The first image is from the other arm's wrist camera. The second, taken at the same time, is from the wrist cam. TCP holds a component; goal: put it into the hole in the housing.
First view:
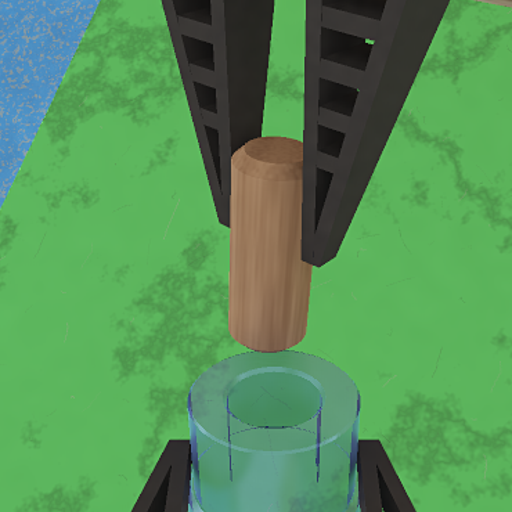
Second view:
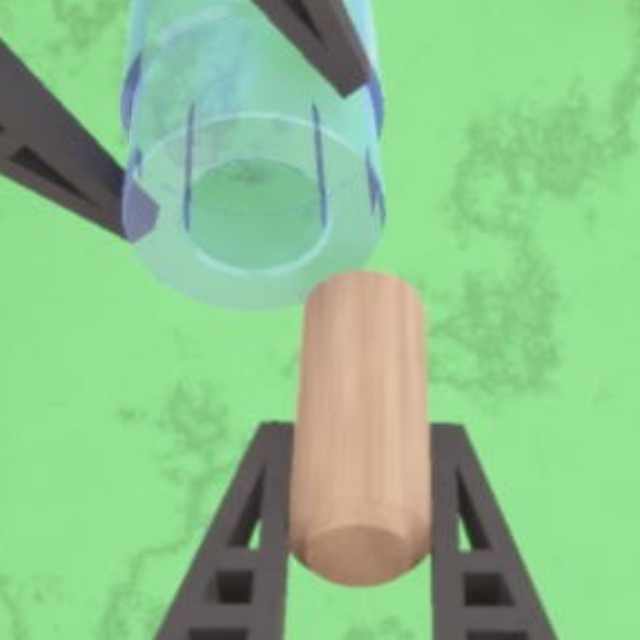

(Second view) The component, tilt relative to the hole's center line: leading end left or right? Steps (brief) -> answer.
Leading end at [364, 304]
30 mm back along its center line: [360, 495]
If it were straight, that would be at [384, 498]
The difference has a component of 23.8 px left
At about 9.32 px/mm, that's 23.8 / 9.32 = 2.6 mm
Its rear end leans asin(2.6 / 30) = 5° that way, so its leading end points right
Final answer: right

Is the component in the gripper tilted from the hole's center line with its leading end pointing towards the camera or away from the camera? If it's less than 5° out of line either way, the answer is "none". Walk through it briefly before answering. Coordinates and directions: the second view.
If it were straight, the component would be seen about 44° from end-on
It's seen about 43° from end-on
Its rear end leans 44 - 43 = 1° towards the camera, so its leading end points away from the camera
Final answer: none

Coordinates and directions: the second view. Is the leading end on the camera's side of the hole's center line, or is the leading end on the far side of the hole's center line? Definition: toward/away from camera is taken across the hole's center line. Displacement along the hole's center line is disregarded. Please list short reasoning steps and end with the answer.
The second view: leading end at [364, 304], hole at [255, 220]
The first view: leading end at [267, 335], hole at [274, 395]
Let g be the gap along the axis, d the offset away from the second view's camera, and s the offset to the right in the second view
s ≈ 12.4 mm
In the second view it looks 10.5 mm out along the axis: 0.65 g + 0.76 d - 0.05 s = 10.5
In the first view it looks -1.3 mm across the axis (right is positive): 0.61 d - 0.79 s = -1.3
Solving: g = 0.8 mm, d = 13.9 mm
Final answer: far side

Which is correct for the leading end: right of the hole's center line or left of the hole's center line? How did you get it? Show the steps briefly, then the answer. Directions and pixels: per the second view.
Leading end at [364, 304], hole at [255, 220]
Gap along the axis ≈ 0.6 mm
Pushed straight in, it lands at [364, 300]
Its miss has a component of 103.2 px right
Scale that way ≈ 8.33 px/mm
Offset = 103.2 / 8.33 = 12.4 mm
Final answer: right
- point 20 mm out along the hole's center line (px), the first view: [273, 296]
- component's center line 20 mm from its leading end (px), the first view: [272, 245]
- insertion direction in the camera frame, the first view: [0.00, 0.82, 0.57]
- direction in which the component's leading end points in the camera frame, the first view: [-0.06, 0.78, 0.62]
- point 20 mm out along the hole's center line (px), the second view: [257, 344]
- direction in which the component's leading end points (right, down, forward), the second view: [0.00, -0.69, 0.72]
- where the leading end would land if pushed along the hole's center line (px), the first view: [267, 338]

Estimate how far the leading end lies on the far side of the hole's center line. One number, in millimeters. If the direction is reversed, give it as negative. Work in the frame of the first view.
18.7
